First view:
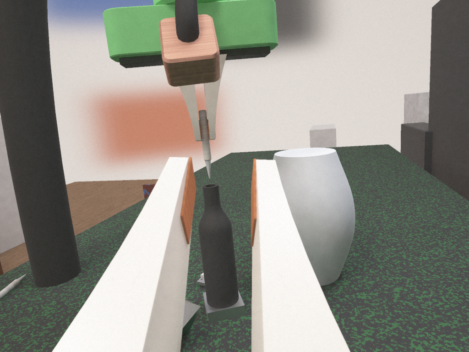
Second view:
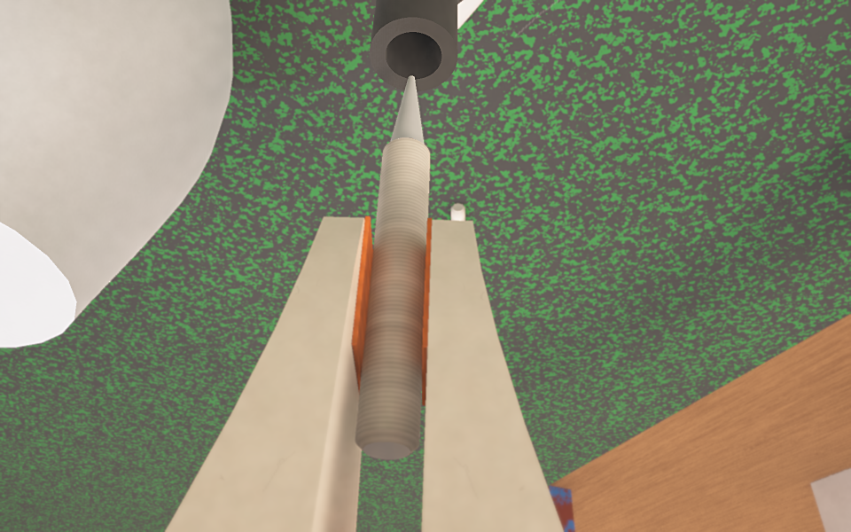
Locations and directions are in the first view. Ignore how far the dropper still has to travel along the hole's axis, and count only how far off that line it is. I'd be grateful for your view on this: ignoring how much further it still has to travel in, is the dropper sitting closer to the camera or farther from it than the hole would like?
closer
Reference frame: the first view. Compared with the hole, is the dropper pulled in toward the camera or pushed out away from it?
Pulled in
